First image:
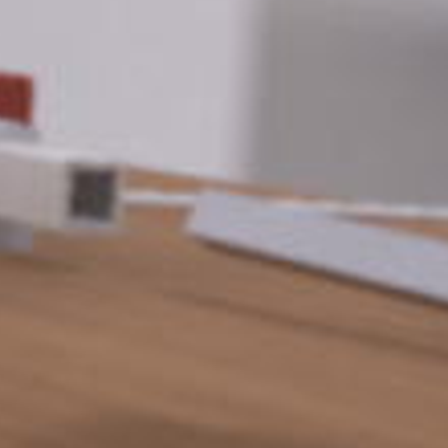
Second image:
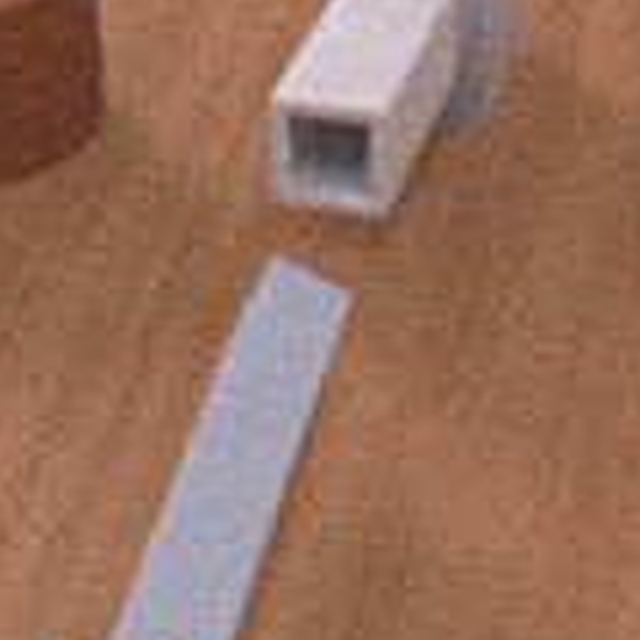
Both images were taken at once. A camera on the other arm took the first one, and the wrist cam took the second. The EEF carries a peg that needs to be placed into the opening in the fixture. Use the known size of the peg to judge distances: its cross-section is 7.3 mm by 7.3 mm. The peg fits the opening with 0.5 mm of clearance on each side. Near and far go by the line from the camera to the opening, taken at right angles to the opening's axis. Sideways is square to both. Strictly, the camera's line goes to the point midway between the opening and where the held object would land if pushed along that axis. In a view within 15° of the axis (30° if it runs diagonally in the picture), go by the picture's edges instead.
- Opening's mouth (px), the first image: (92, 197)
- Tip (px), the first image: (209, 219)
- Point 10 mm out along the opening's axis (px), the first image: (132, 205)
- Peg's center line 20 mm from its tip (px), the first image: (306, 243)
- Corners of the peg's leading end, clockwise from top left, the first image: (204, 187), (233, 208), (213, 251), (183, 231)
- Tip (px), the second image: (296, 303)
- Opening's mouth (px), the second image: (327, 157)
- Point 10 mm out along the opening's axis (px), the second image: (297, 212)
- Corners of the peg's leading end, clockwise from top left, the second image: (275, 256), (351, 294), (317, 350), (242, 313)
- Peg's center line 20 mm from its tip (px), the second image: (239, 452)
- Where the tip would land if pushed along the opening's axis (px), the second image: (367, 167)
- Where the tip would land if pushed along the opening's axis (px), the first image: (113, 200)

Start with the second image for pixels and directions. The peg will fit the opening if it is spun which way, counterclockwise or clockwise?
counterclockwise

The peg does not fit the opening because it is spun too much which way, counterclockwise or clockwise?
clockwise

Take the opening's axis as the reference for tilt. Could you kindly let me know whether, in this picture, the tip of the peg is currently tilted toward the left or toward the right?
The tip is tilted toward the left.

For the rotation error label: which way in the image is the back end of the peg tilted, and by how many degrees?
Right, 4°

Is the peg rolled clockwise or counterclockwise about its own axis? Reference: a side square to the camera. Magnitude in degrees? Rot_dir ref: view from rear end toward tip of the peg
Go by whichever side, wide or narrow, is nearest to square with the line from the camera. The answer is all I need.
7 degrees clockwise
